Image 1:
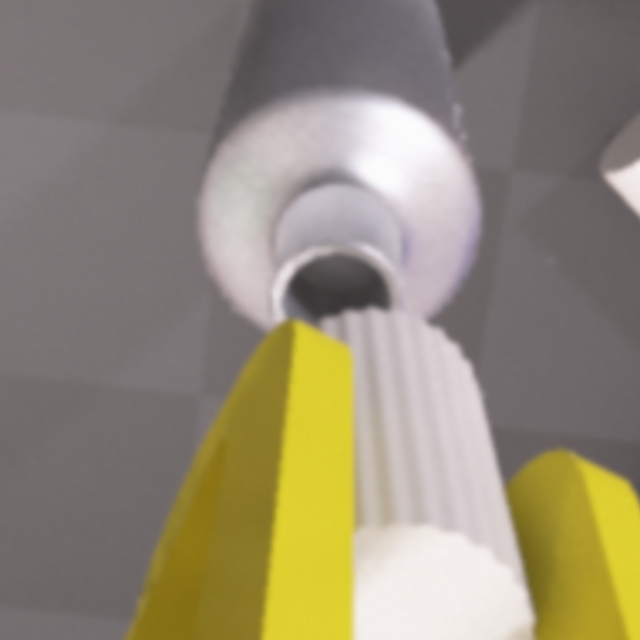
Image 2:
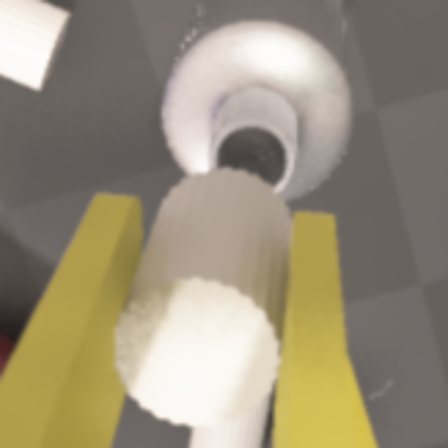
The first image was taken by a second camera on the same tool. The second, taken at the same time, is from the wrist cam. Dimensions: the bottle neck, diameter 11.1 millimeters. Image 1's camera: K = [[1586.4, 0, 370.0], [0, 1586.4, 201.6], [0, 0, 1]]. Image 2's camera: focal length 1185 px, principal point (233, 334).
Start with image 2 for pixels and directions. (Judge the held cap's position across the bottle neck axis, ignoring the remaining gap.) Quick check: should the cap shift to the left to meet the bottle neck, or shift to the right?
It should shift to the right.
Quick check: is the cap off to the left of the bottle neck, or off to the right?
It's off to the left.
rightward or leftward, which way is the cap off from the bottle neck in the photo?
leftward
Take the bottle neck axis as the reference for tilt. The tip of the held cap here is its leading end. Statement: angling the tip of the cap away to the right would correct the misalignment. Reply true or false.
false
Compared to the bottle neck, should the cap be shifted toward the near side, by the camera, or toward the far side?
Toward the near side, 1.9 mm.
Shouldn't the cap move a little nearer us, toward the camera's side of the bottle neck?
Yes
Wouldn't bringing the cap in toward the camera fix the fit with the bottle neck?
Yes
